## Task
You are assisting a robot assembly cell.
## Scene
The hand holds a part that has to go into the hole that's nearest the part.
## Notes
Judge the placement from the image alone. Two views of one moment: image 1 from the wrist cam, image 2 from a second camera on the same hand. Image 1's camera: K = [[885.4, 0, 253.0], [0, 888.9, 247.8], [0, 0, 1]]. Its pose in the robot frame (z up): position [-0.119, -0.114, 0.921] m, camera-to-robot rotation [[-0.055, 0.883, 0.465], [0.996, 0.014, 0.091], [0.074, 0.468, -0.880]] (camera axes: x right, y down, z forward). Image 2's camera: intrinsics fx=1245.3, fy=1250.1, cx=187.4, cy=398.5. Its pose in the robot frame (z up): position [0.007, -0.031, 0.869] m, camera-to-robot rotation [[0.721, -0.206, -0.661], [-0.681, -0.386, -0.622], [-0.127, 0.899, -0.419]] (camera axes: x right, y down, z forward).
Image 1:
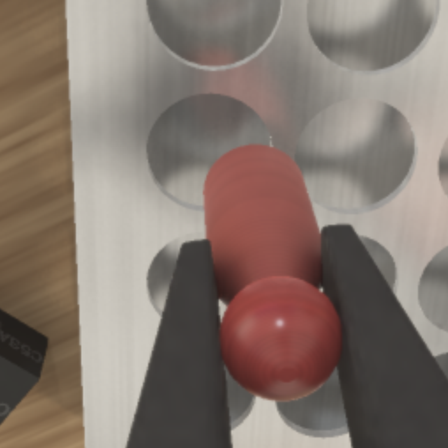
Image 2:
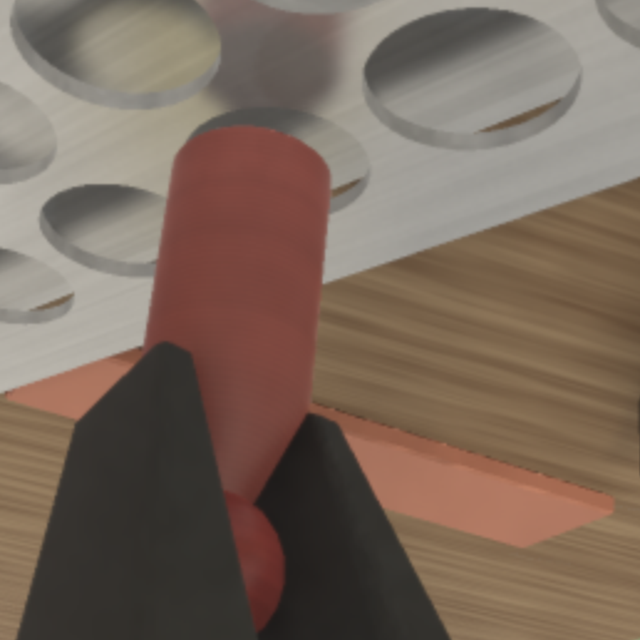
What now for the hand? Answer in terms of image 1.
Move the part 6.0 mm left and 4.4 mm to the near side. Then push it straight in.
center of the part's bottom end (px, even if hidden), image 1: (253, 191)
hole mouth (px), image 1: (209, 154)
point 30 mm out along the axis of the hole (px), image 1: (216, 244)
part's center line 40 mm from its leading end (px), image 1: (280, 337)
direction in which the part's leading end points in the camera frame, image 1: [-0.07, -0.47, 0.88]
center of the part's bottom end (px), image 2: (252, 173)
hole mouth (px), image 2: (275, 167)
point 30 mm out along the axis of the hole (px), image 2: (244, 431)
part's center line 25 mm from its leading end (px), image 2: (222, 406)
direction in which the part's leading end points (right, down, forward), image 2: [0.13, -0.90, 0.42]
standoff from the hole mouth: 6.0 mm
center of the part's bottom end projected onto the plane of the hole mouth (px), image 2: (258, 122)
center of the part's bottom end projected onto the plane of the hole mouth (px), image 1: (251, 175)
